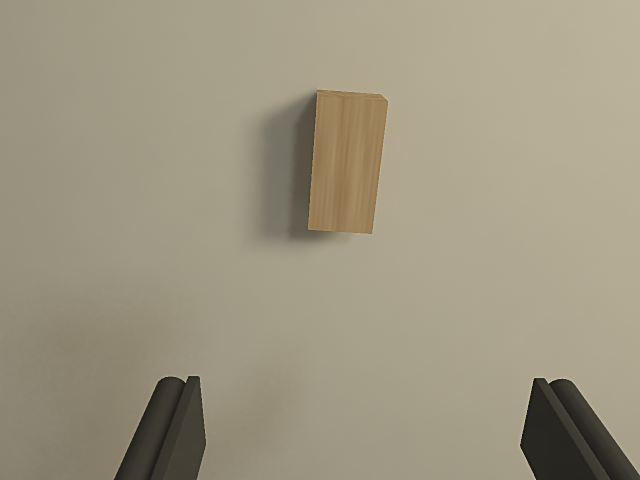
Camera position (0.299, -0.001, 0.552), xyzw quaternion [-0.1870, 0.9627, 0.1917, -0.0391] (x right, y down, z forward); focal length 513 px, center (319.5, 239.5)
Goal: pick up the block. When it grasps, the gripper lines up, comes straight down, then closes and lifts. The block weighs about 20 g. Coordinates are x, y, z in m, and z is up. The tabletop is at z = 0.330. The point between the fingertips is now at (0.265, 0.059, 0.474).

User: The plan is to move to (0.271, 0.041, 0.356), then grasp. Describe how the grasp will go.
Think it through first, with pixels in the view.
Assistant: Open fingertips: (264, 163) and (422, 165)
Their height above the table: 0.026 m
Way in: clear.
Between the pads: nothing. They close 0.003 m short of it.
Answer: The fingers miss it, and close on air.
